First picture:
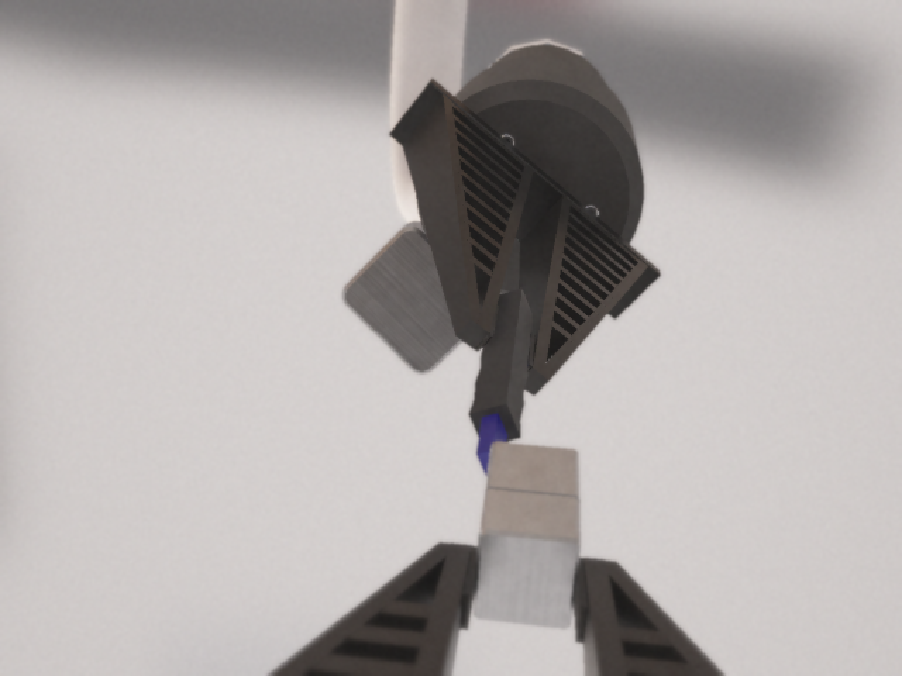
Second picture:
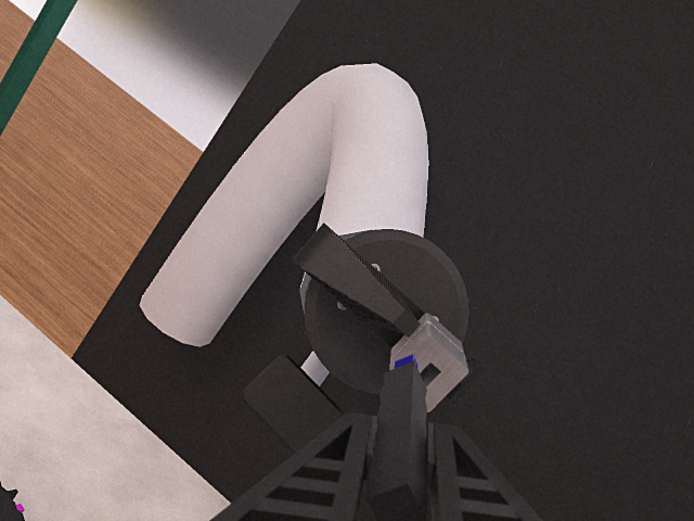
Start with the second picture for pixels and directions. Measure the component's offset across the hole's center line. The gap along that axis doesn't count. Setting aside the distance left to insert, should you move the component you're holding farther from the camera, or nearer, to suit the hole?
Farther

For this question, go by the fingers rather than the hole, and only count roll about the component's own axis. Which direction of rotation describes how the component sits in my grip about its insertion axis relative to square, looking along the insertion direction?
Counterclockwise

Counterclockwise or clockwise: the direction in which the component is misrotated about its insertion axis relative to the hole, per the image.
clockwise

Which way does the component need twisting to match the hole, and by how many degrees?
Counterclockwise, 24°

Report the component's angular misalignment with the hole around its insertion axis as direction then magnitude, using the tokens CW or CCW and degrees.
CW 24

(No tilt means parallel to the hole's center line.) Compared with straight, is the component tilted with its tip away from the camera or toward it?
It's tilted with its tip toward the camera.

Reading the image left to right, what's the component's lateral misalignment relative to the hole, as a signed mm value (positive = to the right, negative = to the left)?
-5.4 mm
